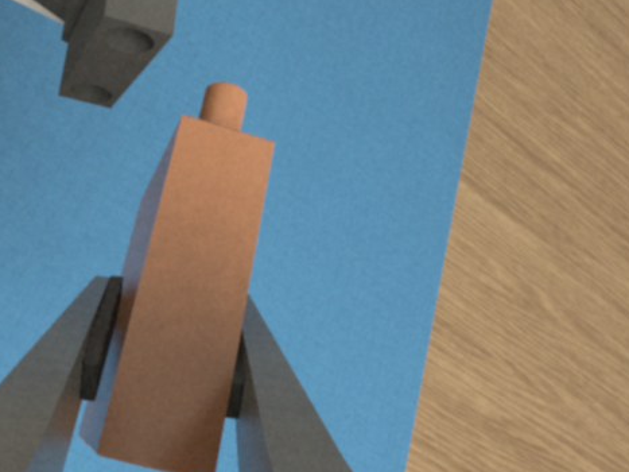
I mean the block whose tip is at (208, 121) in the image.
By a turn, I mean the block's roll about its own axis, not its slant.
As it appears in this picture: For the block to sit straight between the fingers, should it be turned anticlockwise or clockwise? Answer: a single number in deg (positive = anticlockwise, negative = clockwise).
9

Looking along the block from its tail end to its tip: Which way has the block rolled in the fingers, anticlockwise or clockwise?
clockwise
